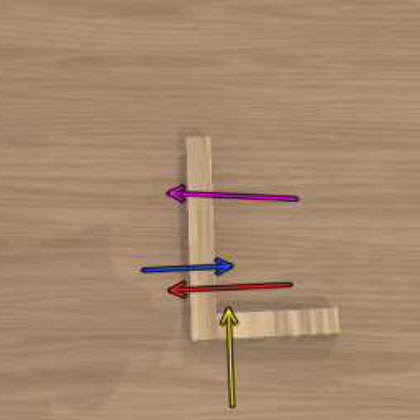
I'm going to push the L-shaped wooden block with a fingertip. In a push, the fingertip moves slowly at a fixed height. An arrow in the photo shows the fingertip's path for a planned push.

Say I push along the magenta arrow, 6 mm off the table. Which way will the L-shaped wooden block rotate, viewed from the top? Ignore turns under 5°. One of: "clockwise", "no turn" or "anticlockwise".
anticlockwise

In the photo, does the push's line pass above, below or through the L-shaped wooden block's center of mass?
Above it

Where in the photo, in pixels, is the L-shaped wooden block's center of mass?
(228, 269)

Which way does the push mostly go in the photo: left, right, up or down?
left

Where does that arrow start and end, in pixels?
From (296, 198) to (169, 192)
